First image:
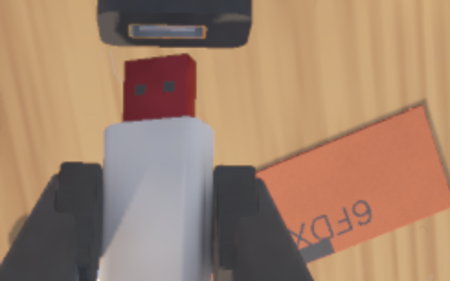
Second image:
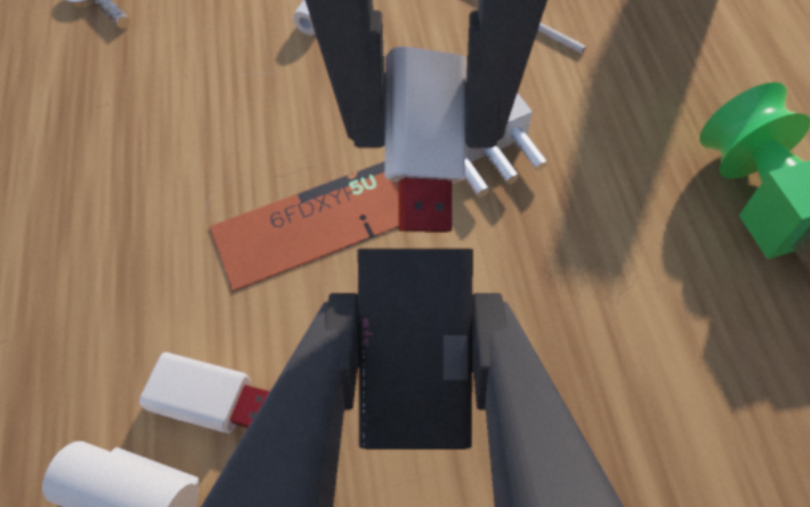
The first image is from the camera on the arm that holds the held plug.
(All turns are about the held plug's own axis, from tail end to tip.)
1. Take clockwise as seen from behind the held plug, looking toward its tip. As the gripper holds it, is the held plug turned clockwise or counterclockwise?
Counterclockwise
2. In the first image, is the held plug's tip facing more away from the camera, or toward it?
Away
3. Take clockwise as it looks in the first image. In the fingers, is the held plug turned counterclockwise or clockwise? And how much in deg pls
Counterclockwise, 22°
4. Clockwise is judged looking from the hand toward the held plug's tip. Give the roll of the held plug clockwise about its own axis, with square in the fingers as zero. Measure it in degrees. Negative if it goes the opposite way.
-22
